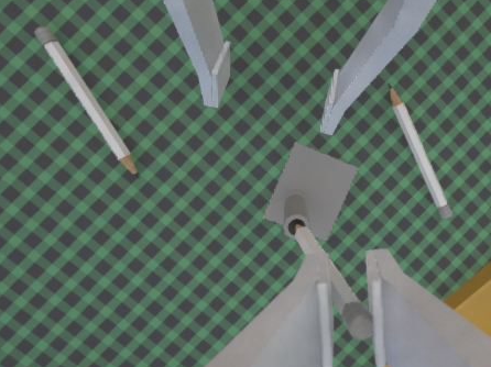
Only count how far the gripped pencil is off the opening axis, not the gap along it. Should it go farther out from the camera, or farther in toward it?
Farther out from the camera, 2.7 mm.

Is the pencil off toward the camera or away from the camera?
toward the camera

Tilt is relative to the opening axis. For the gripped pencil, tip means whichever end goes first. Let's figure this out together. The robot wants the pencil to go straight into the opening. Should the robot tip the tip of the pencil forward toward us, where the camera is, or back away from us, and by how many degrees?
Back away from us, 3 degrees.

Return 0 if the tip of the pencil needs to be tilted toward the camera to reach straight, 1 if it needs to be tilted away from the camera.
1

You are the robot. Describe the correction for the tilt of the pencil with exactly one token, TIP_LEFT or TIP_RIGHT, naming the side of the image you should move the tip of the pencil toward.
TIP_RIGHT

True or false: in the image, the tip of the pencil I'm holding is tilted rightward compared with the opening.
False
